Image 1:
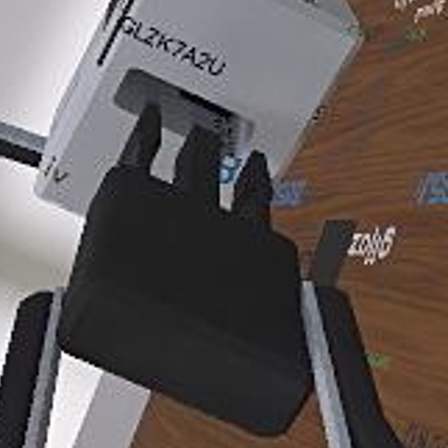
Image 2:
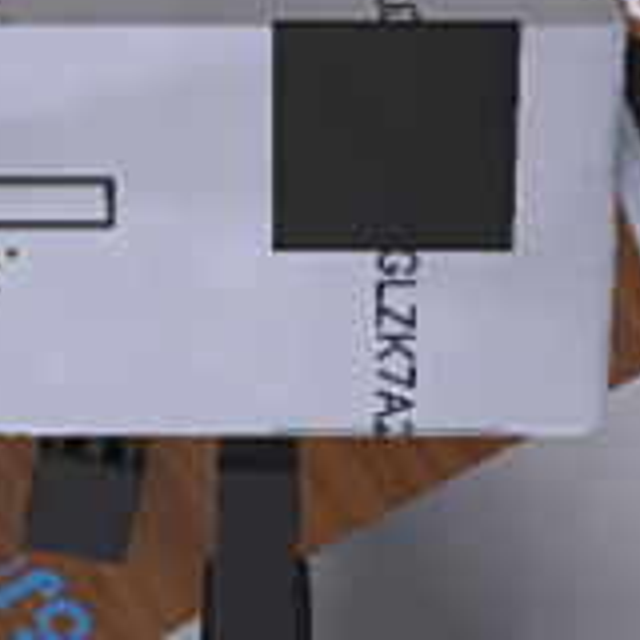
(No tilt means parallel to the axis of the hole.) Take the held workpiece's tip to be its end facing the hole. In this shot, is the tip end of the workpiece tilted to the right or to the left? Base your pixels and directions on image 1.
It's tilted to the right.

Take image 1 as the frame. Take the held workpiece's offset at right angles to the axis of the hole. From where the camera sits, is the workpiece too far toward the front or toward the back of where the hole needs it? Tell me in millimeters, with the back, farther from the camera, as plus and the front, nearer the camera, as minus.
+1 mm

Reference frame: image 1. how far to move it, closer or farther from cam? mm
closer, 1 mm

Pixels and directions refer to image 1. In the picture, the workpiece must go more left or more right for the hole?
More left

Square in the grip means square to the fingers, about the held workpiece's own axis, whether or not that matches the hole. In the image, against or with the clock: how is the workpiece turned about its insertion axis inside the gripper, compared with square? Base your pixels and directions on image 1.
with the clock

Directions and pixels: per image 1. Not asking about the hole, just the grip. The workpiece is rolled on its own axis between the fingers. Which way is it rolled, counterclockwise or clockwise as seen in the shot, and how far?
Clockwise, 27°

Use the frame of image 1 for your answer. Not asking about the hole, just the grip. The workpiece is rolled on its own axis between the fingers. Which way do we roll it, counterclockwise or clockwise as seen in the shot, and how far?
Counterclockwise, 27°
